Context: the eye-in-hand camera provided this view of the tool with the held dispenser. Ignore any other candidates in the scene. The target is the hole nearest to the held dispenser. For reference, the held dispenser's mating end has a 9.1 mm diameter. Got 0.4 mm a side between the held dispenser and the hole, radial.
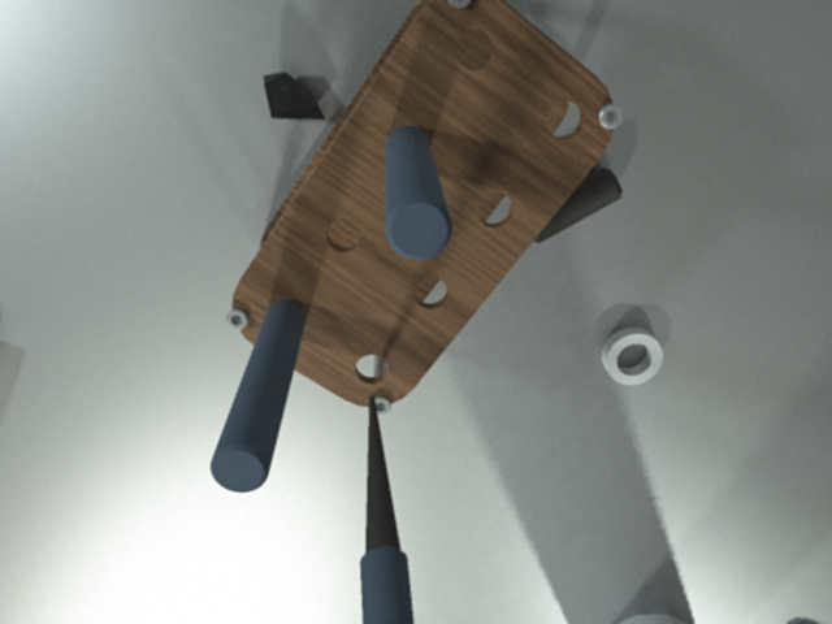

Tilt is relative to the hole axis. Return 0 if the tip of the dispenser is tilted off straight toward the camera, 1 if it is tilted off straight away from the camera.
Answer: 0

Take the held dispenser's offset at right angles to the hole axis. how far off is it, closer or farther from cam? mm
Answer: farther, 6 mm

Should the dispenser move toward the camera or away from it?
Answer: toward

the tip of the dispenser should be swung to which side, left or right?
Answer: right

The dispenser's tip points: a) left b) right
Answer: a
